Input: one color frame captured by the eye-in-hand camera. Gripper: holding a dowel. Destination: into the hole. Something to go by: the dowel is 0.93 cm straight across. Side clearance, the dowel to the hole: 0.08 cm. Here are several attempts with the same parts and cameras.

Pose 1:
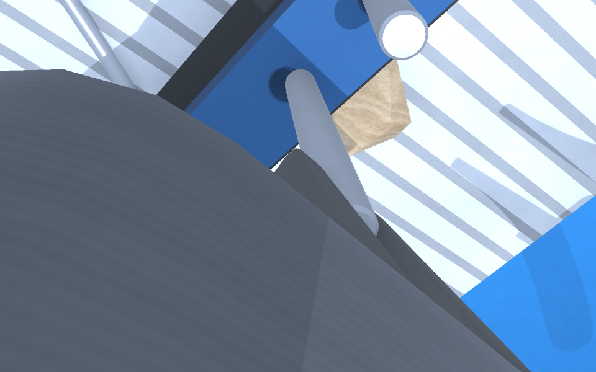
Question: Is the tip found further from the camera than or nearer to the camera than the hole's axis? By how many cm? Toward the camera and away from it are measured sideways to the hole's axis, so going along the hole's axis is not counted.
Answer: Nearer, 0.17 cm

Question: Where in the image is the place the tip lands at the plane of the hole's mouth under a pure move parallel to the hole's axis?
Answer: [300, 83]

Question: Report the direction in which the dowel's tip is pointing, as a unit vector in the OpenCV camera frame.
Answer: [-0.10, -0.50, 0.86]

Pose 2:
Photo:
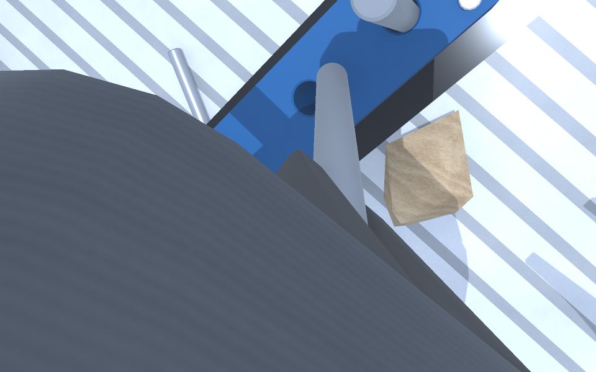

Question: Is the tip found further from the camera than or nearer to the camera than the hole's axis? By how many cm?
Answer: Nearer, 1.00 cm

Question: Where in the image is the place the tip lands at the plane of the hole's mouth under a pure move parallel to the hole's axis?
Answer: [334, 76]

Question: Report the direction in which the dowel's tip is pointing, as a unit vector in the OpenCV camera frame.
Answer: [0.04, -0.53, 0.85]

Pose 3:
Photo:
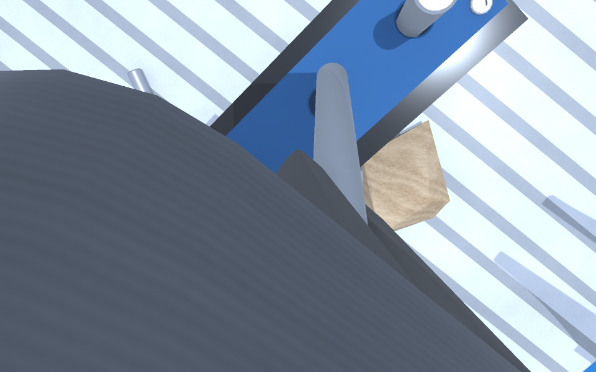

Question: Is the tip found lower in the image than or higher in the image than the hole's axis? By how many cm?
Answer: Higher, 0.82 cm

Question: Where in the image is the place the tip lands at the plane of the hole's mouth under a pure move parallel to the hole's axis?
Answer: [333, 77]

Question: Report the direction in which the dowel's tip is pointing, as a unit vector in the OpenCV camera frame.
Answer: [0.04, -0.53, 0.85]

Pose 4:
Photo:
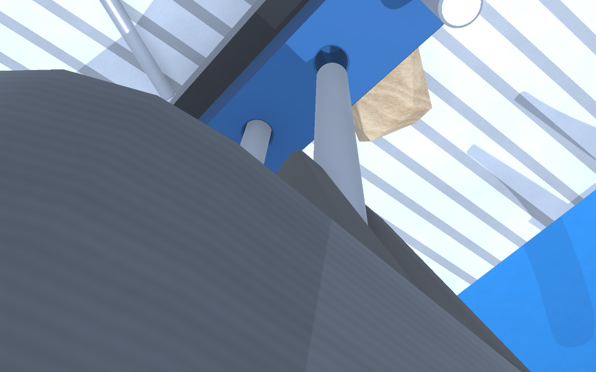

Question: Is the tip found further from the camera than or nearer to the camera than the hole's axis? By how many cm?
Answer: 0.00 cm

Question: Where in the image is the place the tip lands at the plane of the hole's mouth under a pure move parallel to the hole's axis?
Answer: [331, 63]

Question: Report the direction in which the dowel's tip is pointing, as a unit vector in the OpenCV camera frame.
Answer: [0.04, -0.53, 0.85]
